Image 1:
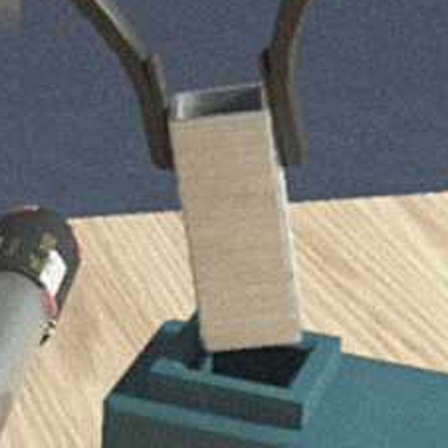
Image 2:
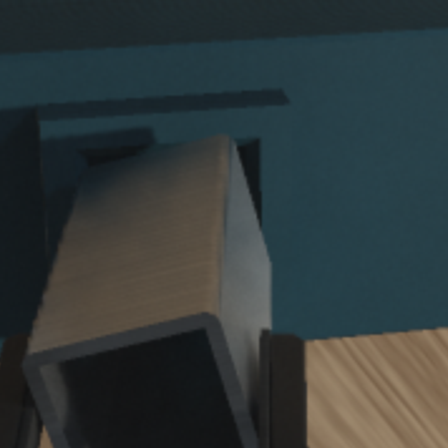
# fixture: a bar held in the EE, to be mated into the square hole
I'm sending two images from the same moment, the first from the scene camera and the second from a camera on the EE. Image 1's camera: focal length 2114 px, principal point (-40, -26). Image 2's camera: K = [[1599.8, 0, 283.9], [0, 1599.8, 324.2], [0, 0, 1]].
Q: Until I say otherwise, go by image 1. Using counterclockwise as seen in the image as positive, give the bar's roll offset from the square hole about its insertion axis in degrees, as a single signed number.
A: 14.8
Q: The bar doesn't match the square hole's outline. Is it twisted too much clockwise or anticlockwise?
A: anticlockwise
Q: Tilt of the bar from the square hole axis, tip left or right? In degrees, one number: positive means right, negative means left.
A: 11.1
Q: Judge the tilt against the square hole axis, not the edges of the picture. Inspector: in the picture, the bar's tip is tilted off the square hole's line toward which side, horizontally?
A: Right
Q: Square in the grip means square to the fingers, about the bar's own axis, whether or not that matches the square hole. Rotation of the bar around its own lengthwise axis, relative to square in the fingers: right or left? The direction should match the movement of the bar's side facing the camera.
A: right
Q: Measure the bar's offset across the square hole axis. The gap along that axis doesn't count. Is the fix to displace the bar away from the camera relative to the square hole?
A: No
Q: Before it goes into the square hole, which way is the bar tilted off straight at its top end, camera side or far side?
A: Far side
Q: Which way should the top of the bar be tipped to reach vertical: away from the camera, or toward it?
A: toward
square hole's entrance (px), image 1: (247, 353)
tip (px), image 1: (253, 326)
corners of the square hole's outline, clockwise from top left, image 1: (214, 323), (308, 342), (283, 384), (184, 364)
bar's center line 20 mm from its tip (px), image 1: (239, 236)
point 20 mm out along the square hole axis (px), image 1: (253, 264)
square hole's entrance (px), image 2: (171, 229)
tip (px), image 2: (176, 223)
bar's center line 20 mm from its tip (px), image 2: (166, 292)
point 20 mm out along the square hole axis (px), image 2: (194, 295)
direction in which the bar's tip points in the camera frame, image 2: [0.00, -0.45, 0.89]
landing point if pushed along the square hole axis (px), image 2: (171, 209)
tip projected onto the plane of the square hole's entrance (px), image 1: (251, 347)
